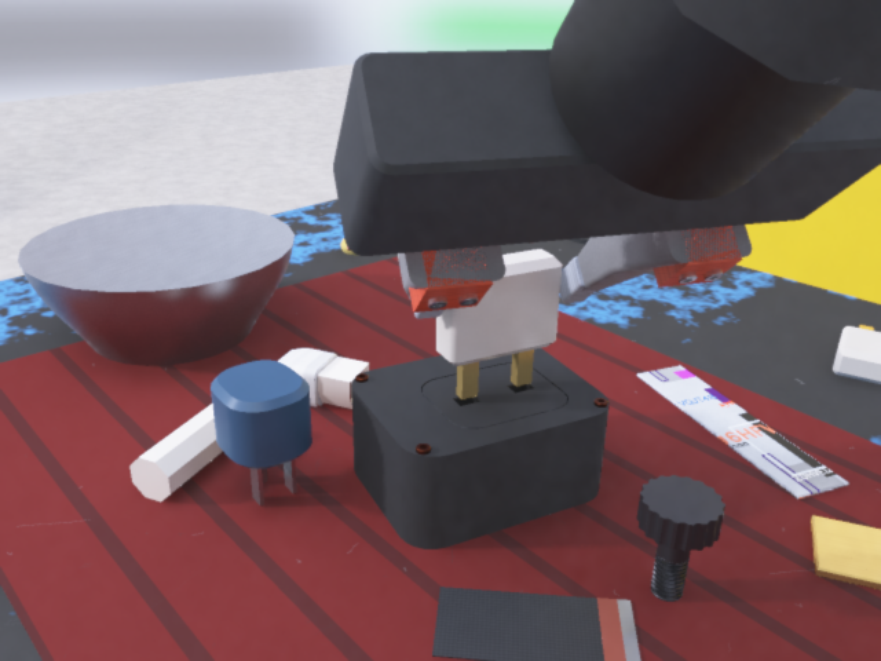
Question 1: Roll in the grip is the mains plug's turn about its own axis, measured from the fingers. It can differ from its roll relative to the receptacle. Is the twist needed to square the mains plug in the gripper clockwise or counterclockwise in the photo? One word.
clockwise
